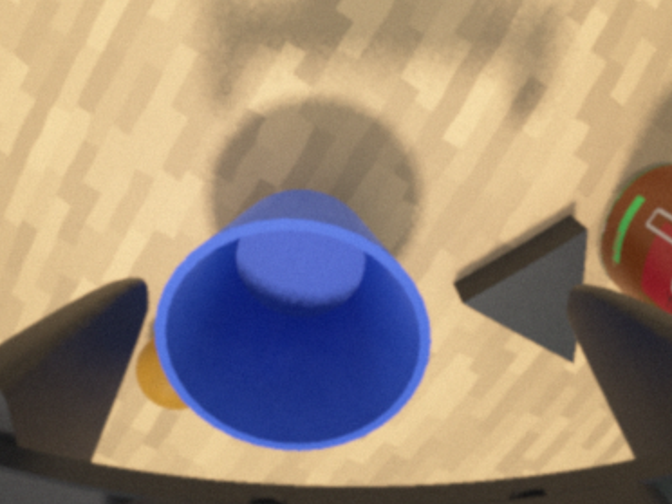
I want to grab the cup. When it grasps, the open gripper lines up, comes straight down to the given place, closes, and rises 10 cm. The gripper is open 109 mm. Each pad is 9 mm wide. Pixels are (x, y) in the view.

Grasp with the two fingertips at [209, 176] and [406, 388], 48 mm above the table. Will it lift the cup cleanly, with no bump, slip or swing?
Yes.
